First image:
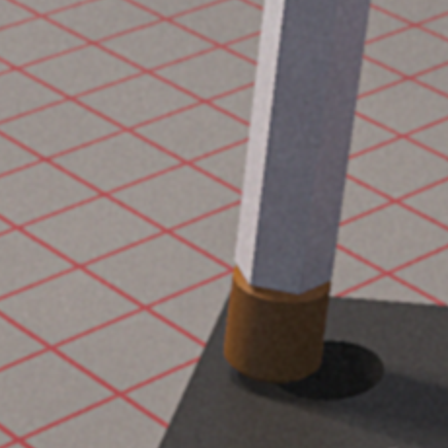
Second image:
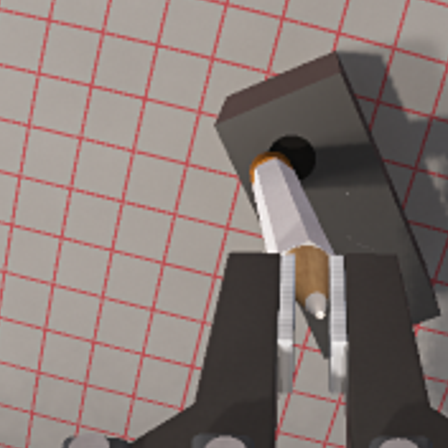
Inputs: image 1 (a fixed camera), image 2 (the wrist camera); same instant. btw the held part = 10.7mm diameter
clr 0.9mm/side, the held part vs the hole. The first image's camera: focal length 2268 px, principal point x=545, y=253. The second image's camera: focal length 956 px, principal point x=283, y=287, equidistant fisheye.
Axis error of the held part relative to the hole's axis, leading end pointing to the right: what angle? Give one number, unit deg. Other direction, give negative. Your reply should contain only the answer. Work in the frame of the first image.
-8
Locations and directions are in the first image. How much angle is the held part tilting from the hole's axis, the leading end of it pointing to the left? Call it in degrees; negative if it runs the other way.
8
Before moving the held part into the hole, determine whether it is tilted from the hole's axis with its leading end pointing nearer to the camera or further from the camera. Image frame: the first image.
nearer
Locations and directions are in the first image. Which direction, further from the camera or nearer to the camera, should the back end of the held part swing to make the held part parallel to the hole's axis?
nearer
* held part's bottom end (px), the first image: x=271, y=362
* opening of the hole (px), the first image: x=328, y=369
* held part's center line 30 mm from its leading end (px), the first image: x=303, y=115
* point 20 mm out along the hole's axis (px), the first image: x=324, y=210
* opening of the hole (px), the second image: x=291, y=158
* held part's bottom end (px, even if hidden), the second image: x=270, y=171
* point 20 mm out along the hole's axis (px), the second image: x=290, y=180
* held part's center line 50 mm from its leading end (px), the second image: x=284, y=212
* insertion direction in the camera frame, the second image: [0.03, -0.39, 0.92]
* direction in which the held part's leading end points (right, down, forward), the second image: [-0.07, -0.29, 0.96]
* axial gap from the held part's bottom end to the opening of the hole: 0.8 mm
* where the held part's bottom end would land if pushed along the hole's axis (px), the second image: x=270, y=170
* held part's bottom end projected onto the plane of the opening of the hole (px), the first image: x=271, y=368
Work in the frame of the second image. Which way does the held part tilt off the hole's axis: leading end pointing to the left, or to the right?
left
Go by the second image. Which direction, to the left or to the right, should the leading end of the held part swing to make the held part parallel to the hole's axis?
right
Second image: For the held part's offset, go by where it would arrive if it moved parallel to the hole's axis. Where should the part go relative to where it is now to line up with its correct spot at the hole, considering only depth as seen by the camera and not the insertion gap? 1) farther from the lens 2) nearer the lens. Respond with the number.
2
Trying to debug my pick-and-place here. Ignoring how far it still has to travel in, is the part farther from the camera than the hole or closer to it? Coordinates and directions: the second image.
Farther
